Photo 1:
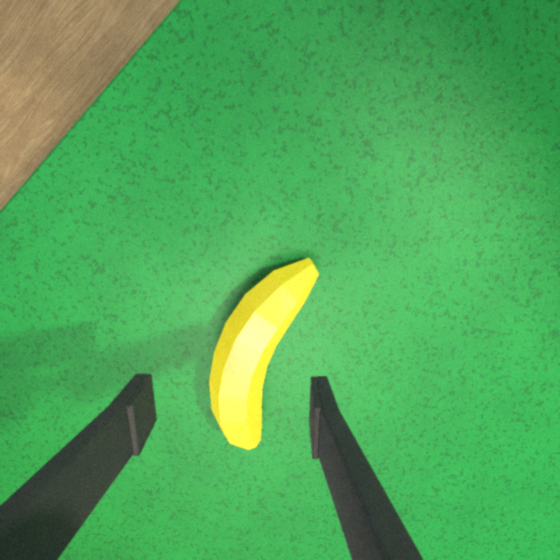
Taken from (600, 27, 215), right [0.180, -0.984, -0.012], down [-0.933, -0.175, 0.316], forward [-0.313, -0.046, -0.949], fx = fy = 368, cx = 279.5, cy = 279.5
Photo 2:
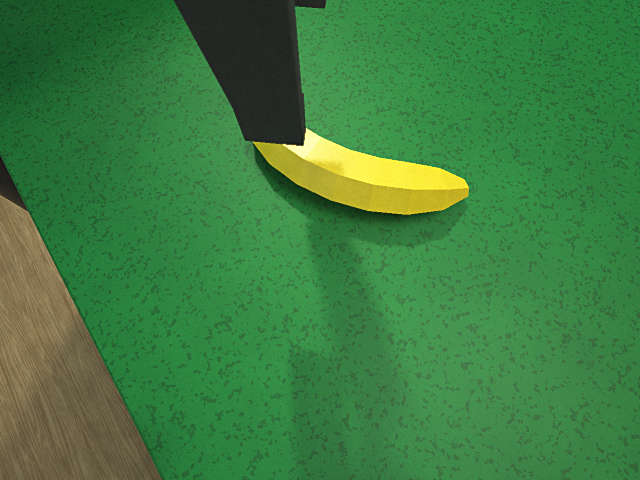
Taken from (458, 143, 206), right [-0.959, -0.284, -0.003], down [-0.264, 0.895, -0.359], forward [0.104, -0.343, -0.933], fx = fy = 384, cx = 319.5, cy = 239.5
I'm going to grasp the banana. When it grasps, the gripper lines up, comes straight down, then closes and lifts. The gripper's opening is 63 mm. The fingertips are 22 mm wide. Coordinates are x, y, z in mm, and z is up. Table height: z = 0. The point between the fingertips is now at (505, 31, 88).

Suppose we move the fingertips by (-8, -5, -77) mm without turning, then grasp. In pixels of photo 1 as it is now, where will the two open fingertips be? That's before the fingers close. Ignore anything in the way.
(203, 331) and (306, 332)

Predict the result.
It's held firmly, and lifts cleanly.
